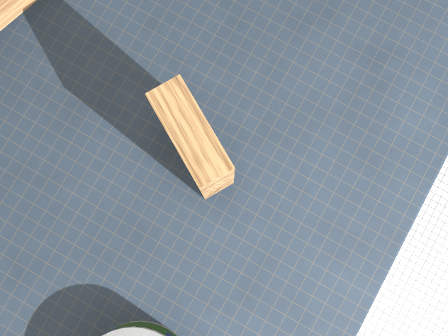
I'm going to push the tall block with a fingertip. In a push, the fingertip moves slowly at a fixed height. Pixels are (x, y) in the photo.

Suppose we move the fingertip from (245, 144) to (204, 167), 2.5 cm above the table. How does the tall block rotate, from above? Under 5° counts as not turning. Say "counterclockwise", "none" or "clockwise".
clockwise
